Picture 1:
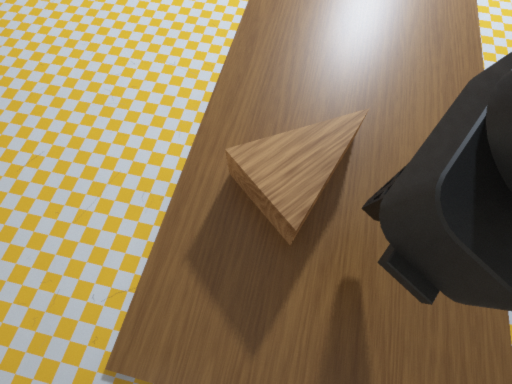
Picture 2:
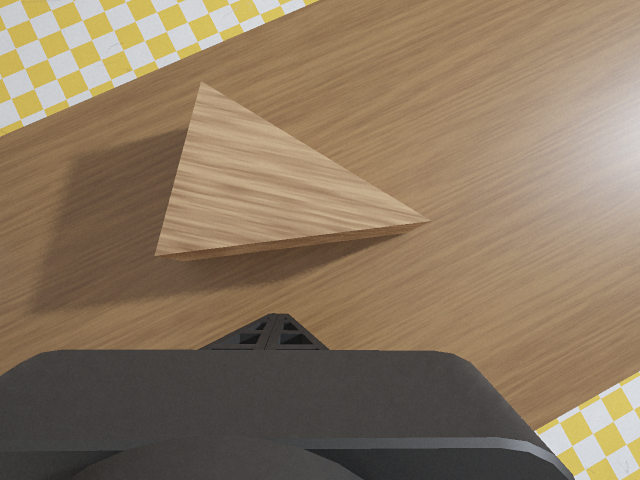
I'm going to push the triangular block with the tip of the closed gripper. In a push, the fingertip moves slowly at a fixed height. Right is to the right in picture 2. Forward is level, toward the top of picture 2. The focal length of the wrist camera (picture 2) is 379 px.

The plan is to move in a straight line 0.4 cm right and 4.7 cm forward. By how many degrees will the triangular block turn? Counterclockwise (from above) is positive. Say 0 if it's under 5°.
12

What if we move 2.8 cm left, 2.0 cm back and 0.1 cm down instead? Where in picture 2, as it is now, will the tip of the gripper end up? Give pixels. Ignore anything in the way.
[206, 378]

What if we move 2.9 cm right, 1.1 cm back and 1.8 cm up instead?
[358, 363]

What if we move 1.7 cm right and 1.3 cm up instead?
[323, 330]
